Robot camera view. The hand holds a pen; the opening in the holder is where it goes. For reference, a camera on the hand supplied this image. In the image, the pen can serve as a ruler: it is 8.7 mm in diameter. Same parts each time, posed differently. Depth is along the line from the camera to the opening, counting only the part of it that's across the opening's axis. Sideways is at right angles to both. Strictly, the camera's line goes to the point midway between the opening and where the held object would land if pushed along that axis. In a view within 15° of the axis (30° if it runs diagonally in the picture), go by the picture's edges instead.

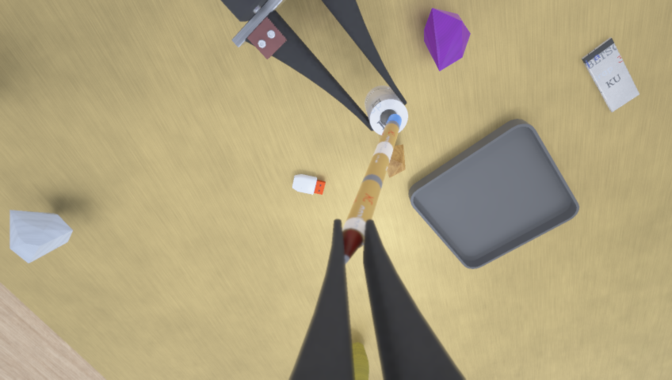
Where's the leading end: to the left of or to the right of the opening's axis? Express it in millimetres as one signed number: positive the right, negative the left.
3.0

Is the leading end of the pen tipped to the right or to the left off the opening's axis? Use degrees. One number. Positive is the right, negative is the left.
14

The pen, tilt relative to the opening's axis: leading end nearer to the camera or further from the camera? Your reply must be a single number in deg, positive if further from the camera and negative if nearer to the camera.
8
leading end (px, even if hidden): (395, 120)
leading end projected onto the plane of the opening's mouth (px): (392, 115)
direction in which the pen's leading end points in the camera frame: [0.26, -0.49, 0.83]

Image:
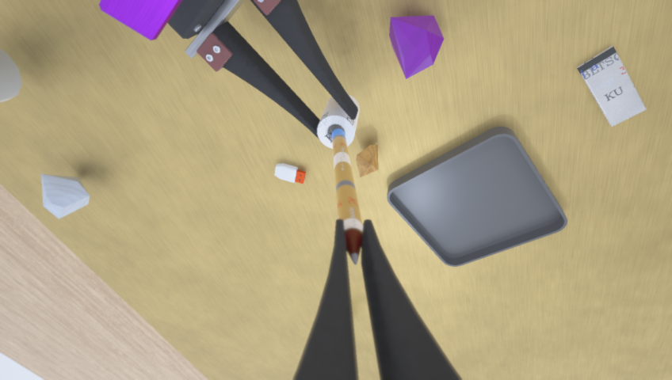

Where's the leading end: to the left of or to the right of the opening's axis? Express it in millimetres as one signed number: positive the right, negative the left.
2.0

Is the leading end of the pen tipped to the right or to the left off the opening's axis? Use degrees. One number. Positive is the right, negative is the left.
-6

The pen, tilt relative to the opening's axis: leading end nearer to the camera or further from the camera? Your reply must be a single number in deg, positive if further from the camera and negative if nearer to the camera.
16
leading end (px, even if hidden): (338, 134)
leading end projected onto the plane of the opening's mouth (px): (338, 133)
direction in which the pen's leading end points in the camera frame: [-0.02, -0.43, 0.90]

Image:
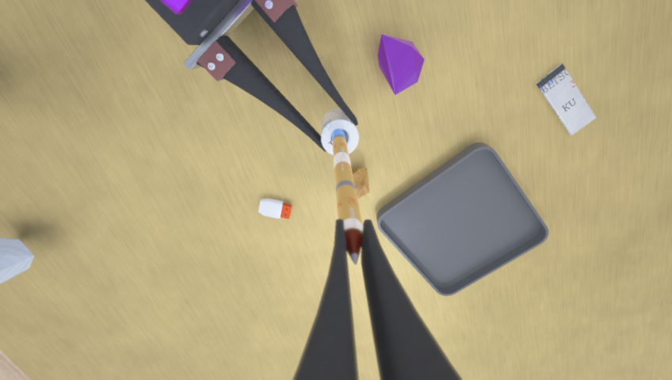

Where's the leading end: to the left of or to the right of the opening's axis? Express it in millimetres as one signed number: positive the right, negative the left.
-0.8

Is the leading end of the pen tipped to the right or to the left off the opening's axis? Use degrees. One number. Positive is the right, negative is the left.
0

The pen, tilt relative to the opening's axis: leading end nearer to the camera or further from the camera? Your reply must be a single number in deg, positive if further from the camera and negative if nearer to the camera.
0
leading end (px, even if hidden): (338, 134)
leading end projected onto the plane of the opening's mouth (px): (338, 134)
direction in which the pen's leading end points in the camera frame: [-0.02, -0.43, 0.90]

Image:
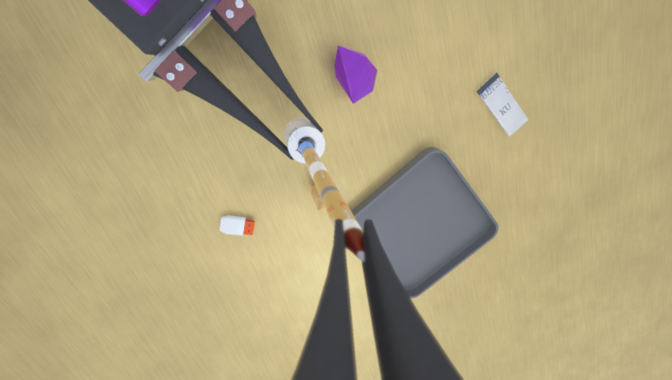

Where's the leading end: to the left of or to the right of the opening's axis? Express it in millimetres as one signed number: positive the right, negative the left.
-1.1

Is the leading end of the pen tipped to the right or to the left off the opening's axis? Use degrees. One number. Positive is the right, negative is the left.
0

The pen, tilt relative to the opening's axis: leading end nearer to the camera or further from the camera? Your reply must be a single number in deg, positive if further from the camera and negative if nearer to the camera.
0
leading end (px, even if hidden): (306, 147)
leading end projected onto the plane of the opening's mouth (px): (305, 146)
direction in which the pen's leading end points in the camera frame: [-0.19, -0.37, 0.91]

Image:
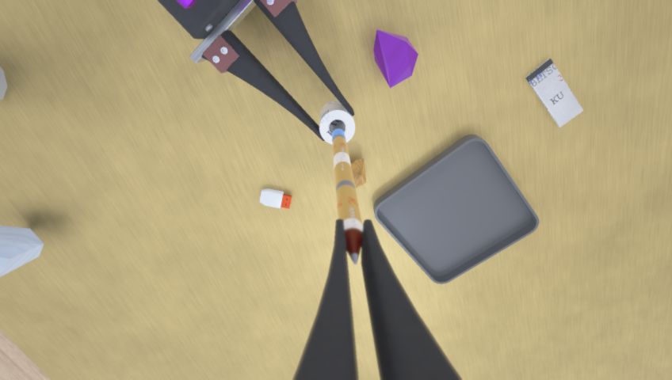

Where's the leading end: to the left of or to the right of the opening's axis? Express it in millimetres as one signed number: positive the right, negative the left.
0.0

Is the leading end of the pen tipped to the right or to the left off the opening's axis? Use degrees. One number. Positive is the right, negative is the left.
0

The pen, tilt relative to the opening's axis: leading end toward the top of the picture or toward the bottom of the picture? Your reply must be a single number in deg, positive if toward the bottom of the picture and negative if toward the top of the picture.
0
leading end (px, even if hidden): (338, 134)
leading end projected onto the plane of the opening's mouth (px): (337, 128)
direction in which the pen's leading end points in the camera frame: [-0.02, -0.43, 0.90]

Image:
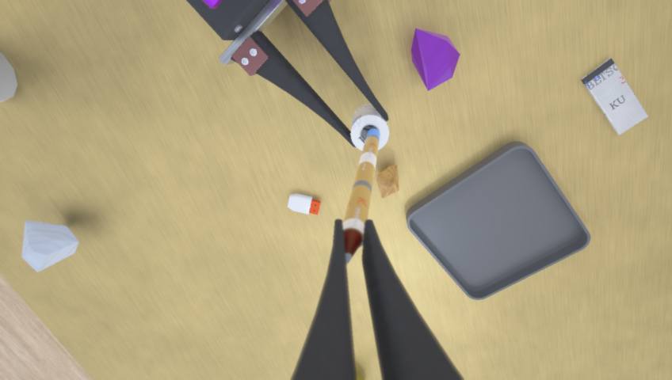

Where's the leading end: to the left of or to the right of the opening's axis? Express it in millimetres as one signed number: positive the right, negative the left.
2.4

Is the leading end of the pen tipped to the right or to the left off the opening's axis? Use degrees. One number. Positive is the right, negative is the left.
5
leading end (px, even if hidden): (373, 134)
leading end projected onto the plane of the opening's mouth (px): (373, 134)
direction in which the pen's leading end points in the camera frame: [0.16, -0.43, 0.89]

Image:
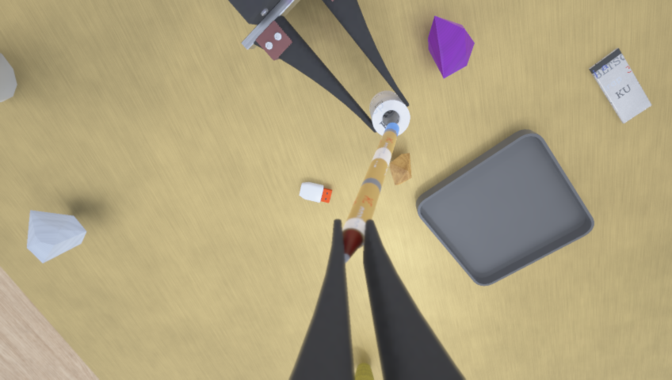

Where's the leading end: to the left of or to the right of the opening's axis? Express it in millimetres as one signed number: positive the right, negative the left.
-1.4

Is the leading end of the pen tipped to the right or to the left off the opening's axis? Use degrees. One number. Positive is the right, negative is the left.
12
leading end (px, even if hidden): (392, 128)
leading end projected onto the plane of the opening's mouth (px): (390, 123)
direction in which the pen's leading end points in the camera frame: [0.25, -0.45, 0.86]

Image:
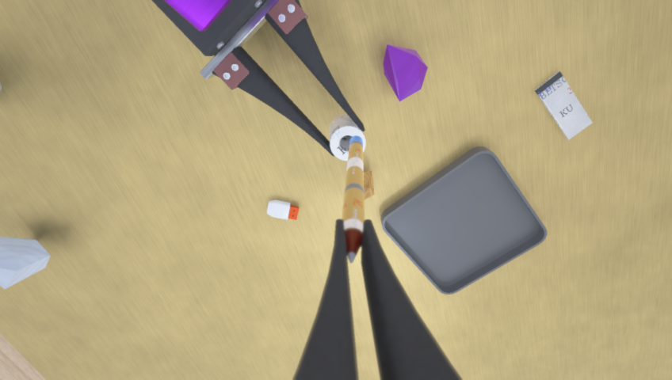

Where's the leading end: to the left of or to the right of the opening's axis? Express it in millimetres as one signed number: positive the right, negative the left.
5.9

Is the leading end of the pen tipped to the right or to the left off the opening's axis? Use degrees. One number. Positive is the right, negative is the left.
5

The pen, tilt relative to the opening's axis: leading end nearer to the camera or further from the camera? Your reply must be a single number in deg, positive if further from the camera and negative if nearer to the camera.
3
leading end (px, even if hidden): (356, 141)
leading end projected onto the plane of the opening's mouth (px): (354, 136)
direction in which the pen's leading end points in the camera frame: [0.07, -0.40, 0.92]
